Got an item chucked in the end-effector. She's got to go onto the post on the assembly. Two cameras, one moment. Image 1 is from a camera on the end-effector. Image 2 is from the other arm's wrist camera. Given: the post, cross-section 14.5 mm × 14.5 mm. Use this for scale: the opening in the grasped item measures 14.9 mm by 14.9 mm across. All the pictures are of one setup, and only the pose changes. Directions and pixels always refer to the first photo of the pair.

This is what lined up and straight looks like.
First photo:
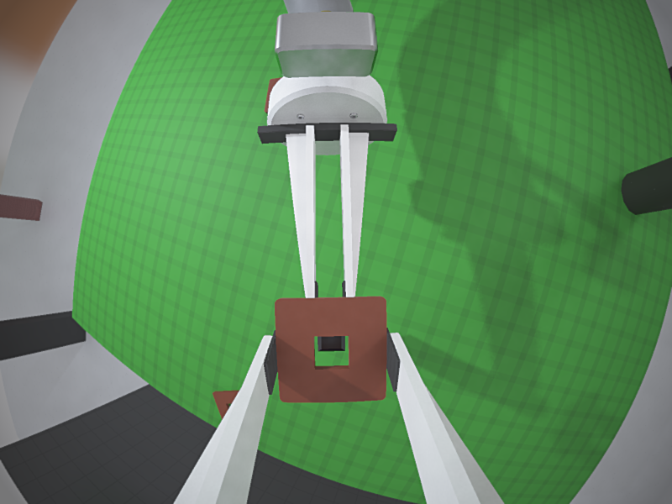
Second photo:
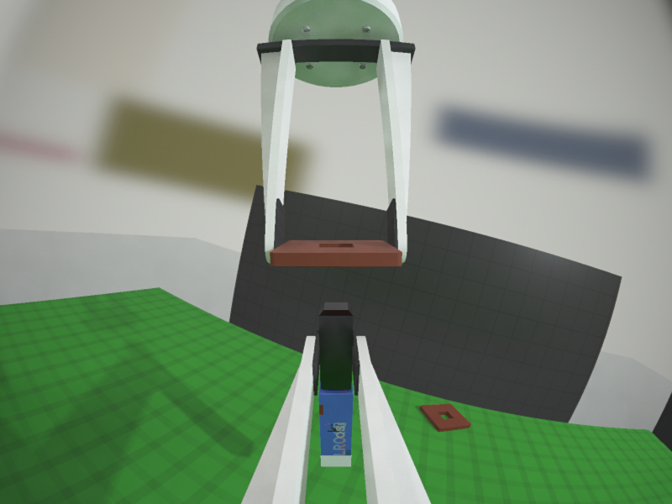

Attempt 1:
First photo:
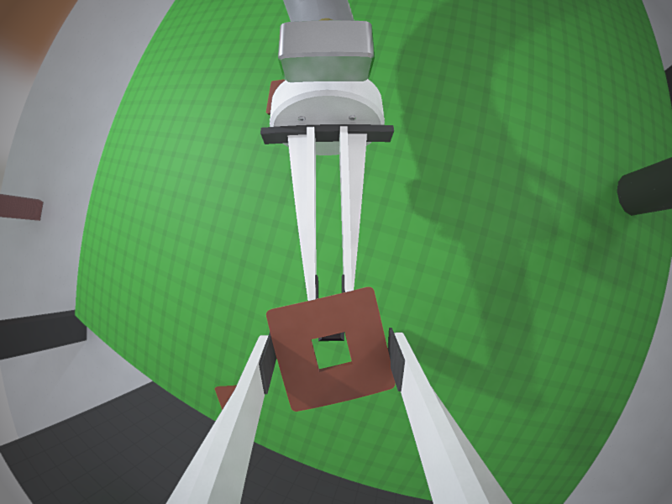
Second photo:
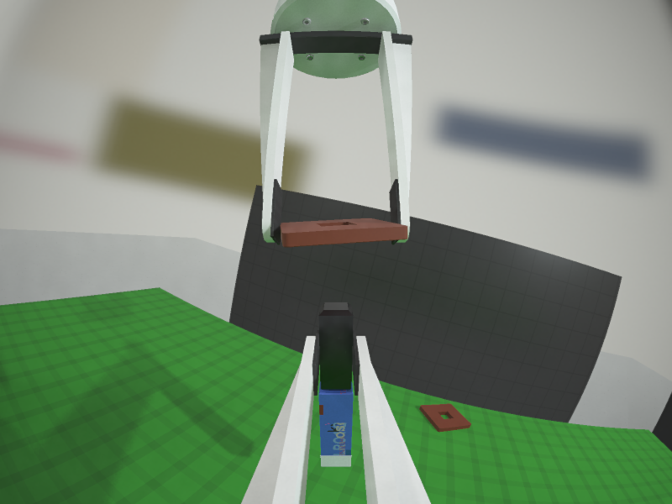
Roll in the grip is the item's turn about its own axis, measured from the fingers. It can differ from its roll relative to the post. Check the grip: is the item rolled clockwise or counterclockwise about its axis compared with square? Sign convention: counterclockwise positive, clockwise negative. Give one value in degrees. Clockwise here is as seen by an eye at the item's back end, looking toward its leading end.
12
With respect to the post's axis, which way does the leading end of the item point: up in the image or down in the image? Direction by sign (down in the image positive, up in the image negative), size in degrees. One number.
3
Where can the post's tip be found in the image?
(331, 329)
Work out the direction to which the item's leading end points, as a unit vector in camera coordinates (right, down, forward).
[-0.05, 0.12, 0.99]

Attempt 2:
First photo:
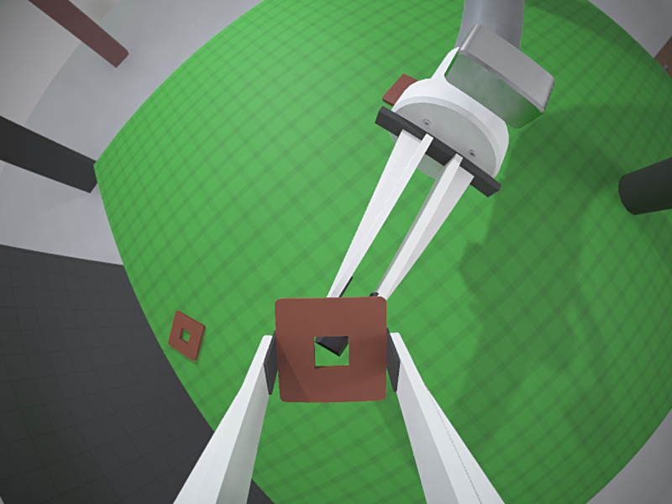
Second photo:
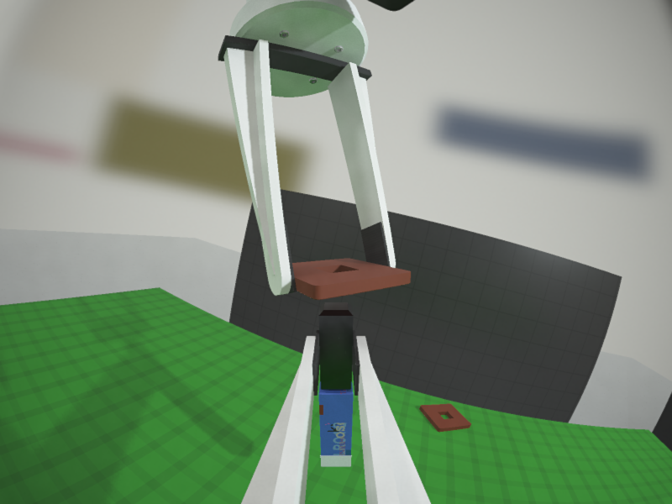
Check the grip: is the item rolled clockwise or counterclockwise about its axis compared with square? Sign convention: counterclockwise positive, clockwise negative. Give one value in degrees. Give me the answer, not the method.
0
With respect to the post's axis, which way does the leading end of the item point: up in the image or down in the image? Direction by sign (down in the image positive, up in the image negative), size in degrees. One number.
0
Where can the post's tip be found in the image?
(335, 338)
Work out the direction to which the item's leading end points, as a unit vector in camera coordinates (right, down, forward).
[-0.01, 0.06, 1.00]
